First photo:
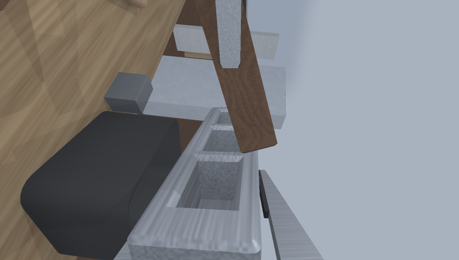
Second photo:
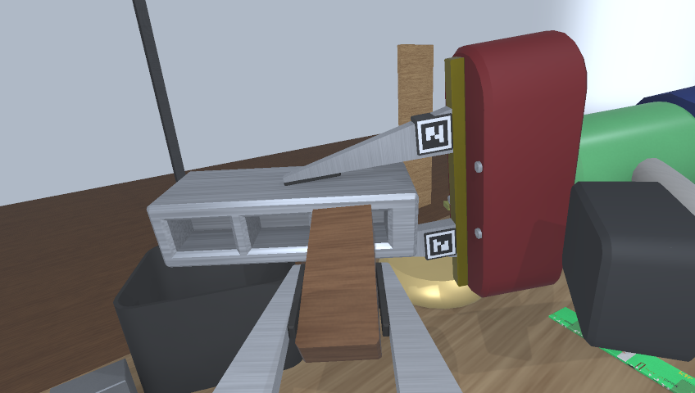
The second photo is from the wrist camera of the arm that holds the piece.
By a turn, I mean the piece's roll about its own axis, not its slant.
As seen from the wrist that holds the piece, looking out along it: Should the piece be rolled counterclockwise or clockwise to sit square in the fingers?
Clockwise

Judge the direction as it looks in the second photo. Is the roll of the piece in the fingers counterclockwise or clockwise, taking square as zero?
Counterclockwise

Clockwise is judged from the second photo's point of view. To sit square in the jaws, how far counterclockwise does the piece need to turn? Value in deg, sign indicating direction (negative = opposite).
-5.5

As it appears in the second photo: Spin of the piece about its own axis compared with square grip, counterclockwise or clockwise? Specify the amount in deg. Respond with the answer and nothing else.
5.5° counterclockwise
